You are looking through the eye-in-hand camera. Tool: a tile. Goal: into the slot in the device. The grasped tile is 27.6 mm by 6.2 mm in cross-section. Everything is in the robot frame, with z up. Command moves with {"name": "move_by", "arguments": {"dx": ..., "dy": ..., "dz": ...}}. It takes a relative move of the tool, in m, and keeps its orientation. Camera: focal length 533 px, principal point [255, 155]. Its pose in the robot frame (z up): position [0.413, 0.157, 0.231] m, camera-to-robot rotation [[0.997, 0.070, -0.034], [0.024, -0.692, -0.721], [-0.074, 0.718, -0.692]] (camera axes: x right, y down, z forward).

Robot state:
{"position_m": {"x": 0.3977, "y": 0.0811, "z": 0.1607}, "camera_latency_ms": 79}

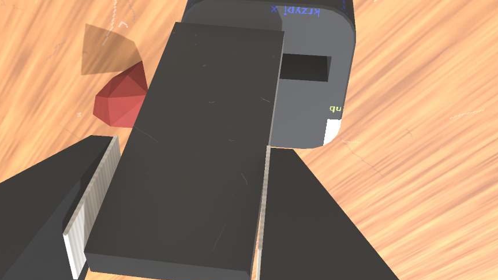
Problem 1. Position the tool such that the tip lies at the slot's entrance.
{"name": "move_by", "arguments": {"dx": 0.0116, "dy": -0.0088, "dz": -0.0008}}

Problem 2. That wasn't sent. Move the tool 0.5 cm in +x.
{"name": "move_by", "arguments": {"dx": 0.0050, "dy": 0.0000, "dz": 0.0000}}
